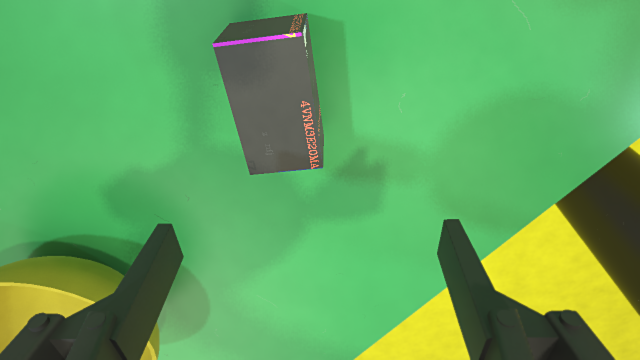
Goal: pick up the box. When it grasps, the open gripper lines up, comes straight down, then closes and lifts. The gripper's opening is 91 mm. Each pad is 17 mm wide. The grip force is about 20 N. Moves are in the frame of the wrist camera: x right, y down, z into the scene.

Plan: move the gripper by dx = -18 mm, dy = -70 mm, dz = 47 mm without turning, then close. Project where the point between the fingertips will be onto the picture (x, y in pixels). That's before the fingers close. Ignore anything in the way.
[271, 75]

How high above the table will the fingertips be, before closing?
18 mm

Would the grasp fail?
No.
